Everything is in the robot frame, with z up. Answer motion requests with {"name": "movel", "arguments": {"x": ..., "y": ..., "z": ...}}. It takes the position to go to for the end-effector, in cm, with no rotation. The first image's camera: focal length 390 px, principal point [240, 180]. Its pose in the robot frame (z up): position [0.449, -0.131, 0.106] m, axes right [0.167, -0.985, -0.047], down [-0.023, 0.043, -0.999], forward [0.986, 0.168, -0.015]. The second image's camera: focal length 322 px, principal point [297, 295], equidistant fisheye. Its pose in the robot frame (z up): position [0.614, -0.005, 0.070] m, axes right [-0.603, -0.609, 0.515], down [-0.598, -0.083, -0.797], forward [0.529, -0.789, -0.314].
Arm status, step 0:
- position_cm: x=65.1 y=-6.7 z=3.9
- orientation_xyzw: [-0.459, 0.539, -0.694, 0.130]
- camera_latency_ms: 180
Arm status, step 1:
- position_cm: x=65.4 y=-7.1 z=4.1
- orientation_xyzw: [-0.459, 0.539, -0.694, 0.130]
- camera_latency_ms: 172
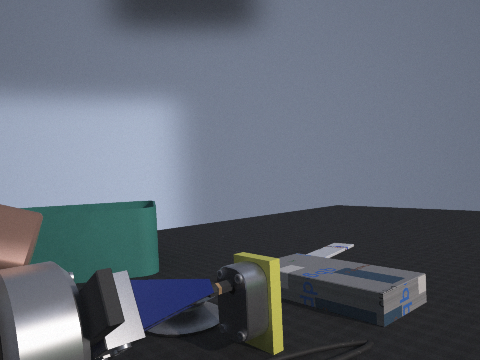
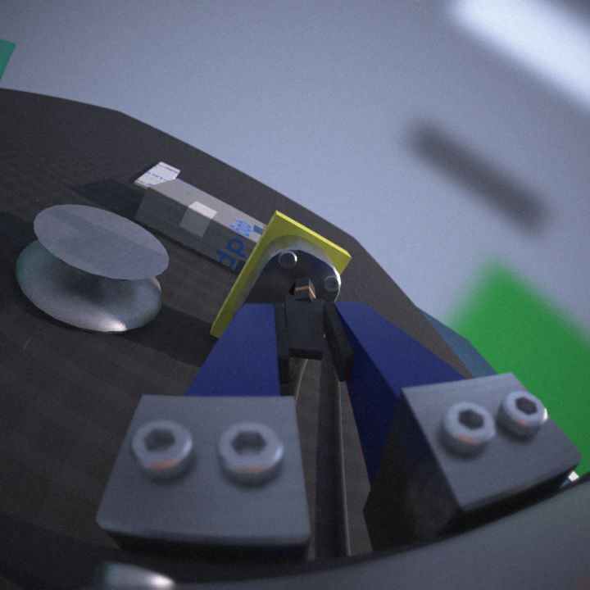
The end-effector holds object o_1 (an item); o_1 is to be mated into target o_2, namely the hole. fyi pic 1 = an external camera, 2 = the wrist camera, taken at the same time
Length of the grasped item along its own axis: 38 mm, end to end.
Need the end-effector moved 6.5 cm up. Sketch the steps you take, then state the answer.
Now at x=65.4 y=-7.1 z=4.1
Move by x=0.0 y=0.0 z=6.5
x: 65.4 + 0.0 = 65.4
y: -7.1 + 0.0 = -7.1
z: 4.1 + 6.5 = 10.6
So: {"name": "movel", "arguments": {"x": 65.4, "y": -7.1, "z": 10.6}}
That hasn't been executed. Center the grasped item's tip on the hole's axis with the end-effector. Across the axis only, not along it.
{"name": "movel", "arguments": {"x": 65.4, "y": -7.1, "z": 3.8}}
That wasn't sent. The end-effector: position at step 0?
x=65.1 y=-6.7 z=3.9
